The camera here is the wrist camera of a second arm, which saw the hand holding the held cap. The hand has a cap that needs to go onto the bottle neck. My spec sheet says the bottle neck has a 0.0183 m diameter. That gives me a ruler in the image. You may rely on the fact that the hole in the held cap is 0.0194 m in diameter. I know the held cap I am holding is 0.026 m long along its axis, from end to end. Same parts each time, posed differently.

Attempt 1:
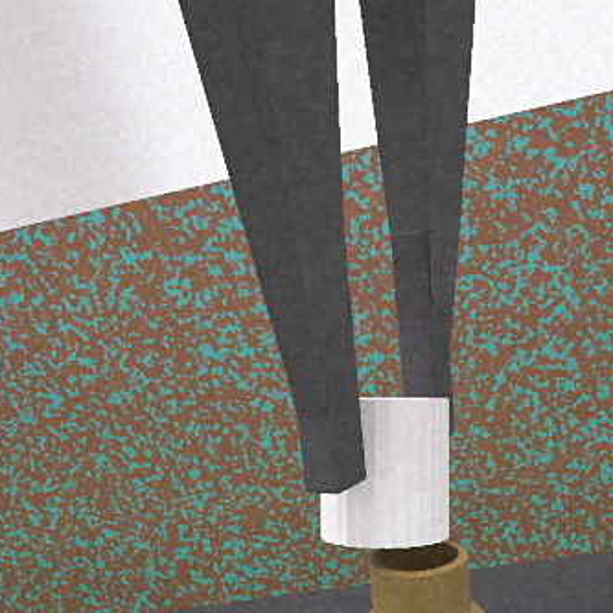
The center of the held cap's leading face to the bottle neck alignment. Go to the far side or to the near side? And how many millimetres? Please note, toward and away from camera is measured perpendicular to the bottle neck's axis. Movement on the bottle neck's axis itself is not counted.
3.5 mm to the near side

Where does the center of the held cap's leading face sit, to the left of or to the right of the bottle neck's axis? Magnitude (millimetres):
5.7 mm left
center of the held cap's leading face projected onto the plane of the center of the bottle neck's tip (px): [386, 551]

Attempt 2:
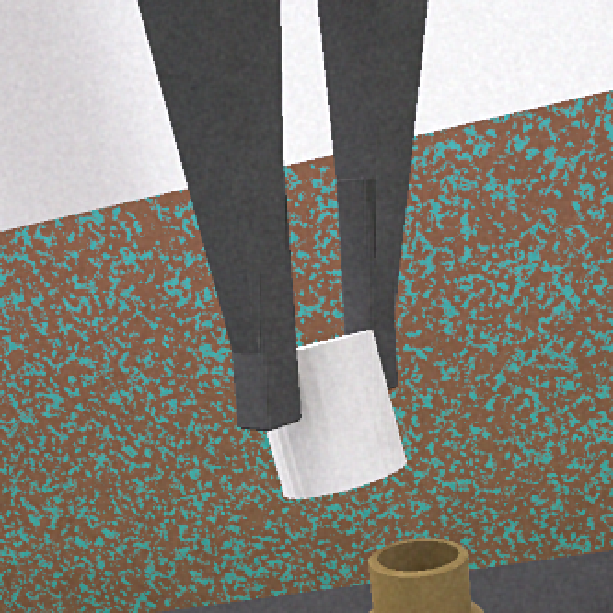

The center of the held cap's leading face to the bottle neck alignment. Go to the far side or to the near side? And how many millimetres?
7.7 mm to the near side

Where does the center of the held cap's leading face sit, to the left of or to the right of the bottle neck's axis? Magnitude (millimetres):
12.1 mm left
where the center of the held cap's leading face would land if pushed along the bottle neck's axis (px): [352, 547]

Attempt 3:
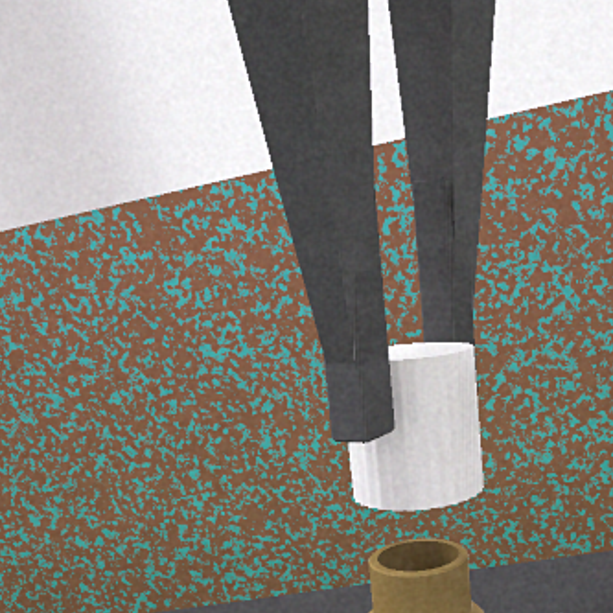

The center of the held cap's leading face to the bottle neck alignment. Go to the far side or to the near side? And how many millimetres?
1.7 mm to the near side

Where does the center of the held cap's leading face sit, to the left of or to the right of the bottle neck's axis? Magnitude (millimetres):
1.1 mm right
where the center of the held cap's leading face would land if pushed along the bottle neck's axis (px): [423, 551]

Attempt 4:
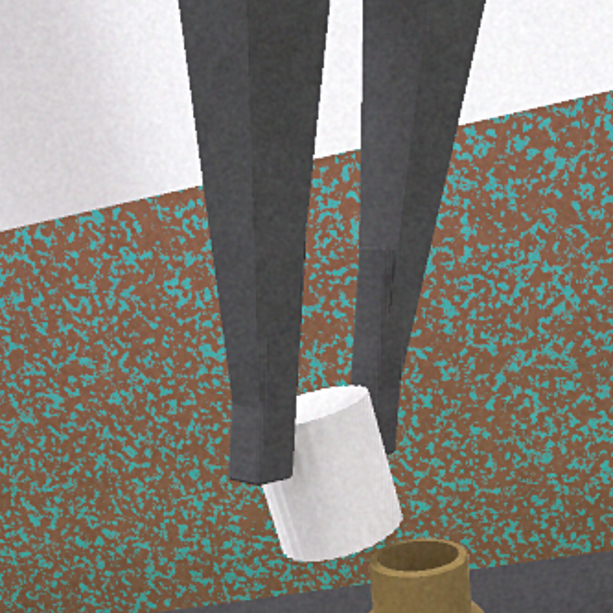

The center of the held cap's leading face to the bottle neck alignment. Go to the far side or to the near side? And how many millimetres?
9.0 mm to the near side

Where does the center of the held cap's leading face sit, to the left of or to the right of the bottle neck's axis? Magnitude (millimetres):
13.6 mm left
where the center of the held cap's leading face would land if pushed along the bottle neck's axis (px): [344, 545]

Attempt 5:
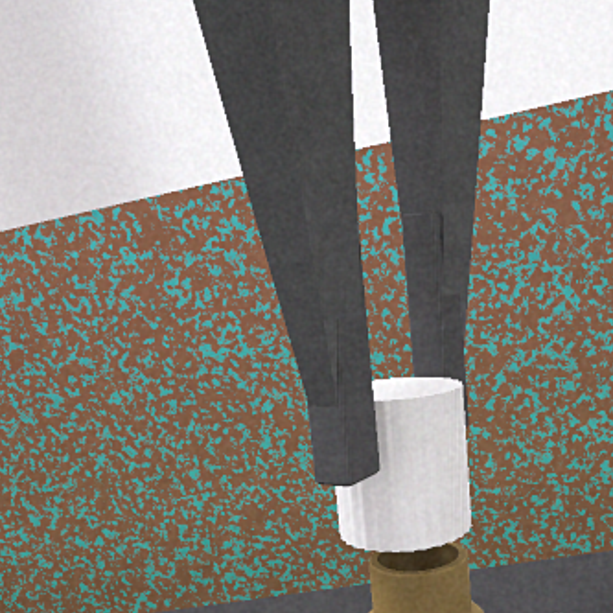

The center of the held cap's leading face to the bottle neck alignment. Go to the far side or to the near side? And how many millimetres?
1.2 mm to the far side

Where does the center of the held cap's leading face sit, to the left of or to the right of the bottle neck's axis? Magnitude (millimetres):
1.8 mm left
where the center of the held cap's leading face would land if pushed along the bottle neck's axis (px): [408, 558]

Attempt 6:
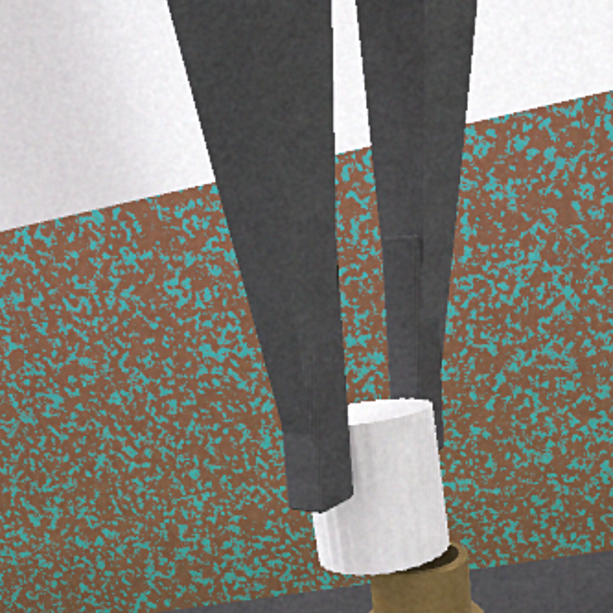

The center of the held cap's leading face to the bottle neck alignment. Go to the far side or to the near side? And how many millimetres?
1.2 mm to the far side

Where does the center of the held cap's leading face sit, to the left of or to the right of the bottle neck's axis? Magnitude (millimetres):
6.0 mm left
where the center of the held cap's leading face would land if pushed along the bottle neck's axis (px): [385, 560]

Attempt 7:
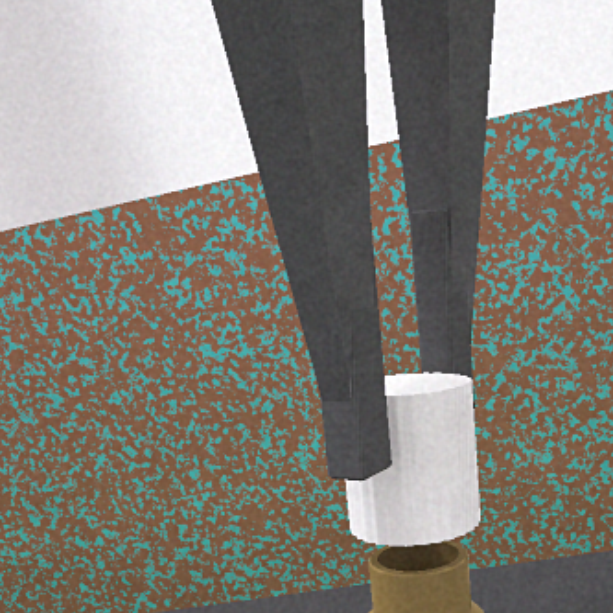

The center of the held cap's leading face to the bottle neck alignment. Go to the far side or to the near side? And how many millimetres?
0.0 mm

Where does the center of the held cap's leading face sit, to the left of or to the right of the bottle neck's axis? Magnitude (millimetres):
0.0 mm
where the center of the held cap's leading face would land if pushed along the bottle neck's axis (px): [418, 555]

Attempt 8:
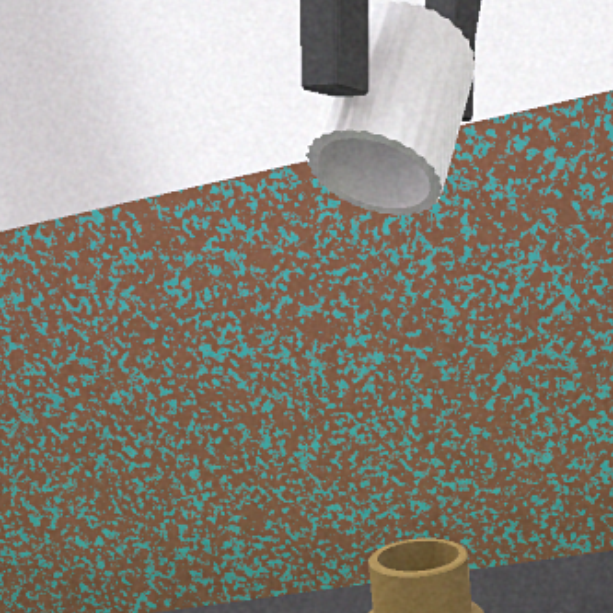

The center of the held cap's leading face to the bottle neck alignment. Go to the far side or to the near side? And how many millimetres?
1.2 mm to the near side

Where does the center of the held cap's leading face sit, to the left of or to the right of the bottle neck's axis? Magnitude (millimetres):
2.2 mm left
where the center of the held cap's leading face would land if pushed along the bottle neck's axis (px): [405, 554]
